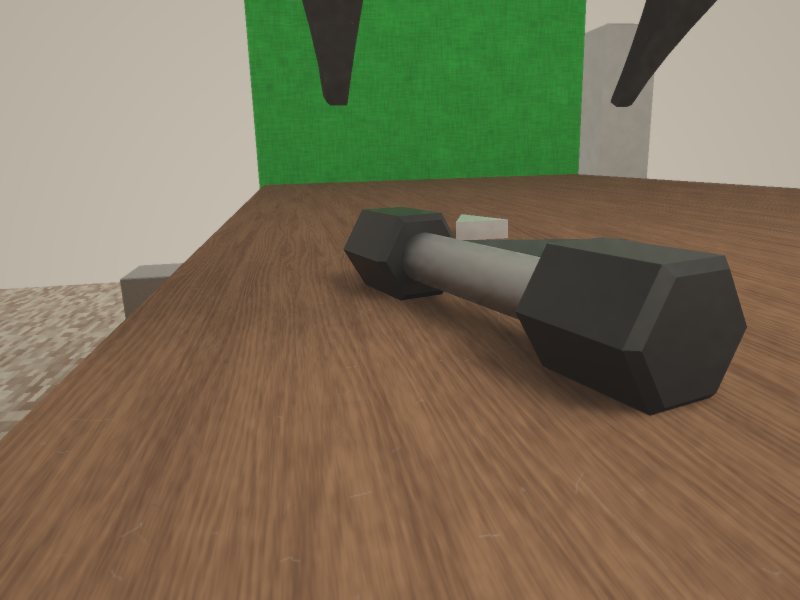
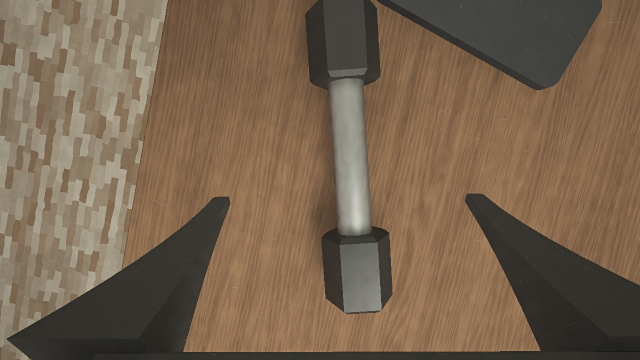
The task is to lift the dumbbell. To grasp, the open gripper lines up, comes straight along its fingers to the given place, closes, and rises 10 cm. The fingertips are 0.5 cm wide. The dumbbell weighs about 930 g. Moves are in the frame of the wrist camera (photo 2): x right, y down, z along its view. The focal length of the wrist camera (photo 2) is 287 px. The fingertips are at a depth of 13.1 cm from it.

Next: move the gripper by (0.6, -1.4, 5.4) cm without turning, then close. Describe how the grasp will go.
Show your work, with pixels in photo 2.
Open fingertips: (265, 172) and (432, 170)
Their height above the table: 3.0 cm
Way in: clear.
The fingers overlap it by 0.3 cm from their tips.
They meet a corner or a slope.
That's too steep for friction to hold.
Answer: It slips out of the fingers as they lift.

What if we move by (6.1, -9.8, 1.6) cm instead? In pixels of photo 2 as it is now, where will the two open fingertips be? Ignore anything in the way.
(357, 8) and (569, 3)
